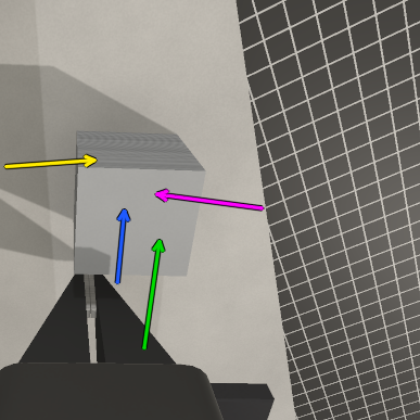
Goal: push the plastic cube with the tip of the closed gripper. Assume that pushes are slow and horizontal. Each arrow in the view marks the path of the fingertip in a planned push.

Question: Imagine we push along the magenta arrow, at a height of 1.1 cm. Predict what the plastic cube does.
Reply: It slides along with almost no turn.
